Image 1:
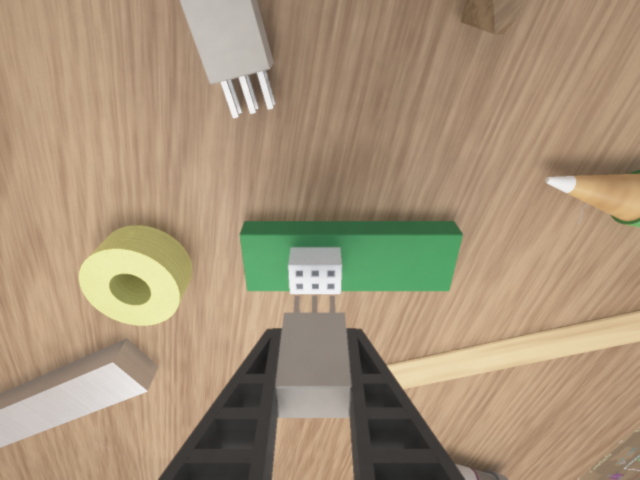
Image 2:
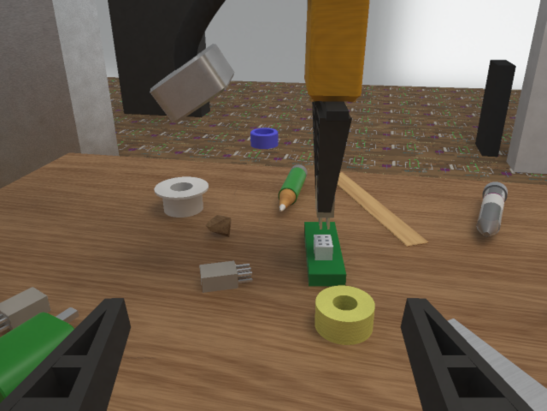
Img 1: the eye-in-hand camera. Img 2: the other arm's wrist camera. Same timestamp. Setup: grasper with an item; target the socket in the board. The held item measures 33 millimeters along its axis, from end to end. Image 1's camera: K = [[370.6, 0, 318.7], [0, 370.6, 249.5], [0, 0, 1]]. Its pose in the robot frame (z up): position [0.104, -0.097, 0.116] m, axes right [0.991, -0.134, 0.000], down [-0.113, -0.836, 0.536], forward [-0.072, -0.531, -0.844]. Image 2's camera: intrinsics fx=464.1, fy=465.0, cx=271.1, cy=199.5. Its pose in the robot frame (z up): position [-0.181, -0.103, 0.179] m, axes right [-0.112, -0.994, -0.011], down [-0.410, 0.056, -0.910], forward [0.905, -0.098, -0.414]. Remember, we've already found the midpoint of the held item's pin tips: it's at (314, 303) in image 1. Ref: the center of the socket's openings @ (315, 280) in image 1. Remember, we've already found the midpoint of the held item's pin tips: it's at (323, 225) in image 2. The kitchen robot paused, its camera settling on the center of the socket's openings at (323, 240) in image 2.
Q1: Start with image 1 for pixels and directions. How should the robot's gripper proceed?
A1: It's lined up and straight, so slide it straight in.
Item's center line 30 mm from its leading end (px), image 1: (313, 390)
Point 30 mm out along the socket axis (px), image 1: (314, 351)
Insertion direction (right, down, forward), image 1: [0.00, -0.54, 0.84]
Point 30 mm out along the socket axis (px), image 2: (324, 200)
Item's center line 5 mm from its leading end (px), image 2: (324, 218)
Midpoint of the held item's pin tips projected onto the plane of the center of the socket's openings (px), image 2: (323, 240)
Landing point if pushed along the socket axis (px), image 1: (315, 280)
